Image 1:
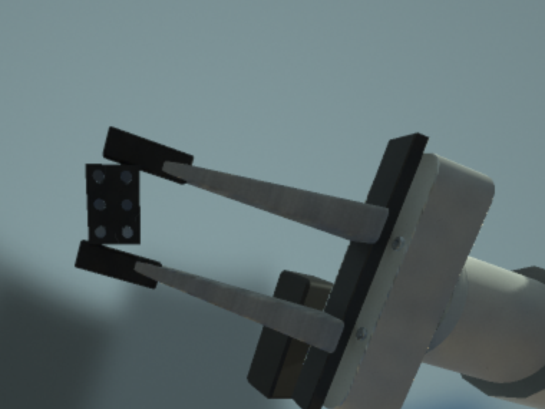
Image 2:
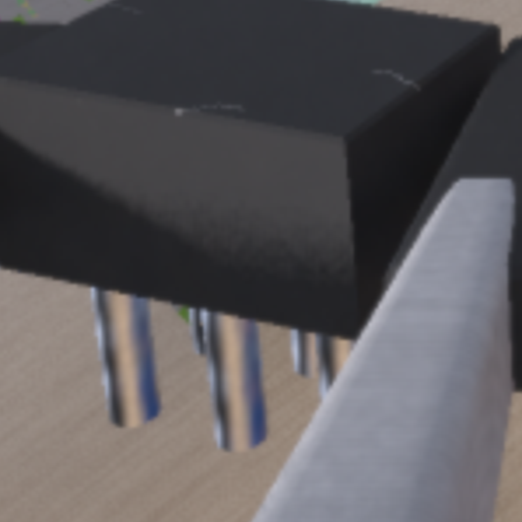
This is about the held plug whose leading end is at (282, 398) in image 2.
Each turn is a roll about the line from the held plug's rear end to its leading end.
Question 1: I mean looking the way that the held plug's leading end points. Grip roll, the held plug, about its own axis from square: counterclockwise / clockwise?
clockwise

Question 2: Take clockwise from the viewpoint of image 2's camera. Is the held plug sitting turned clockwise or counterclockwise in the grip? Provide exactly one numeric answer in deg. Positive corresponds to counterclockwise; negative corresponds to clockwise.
-17
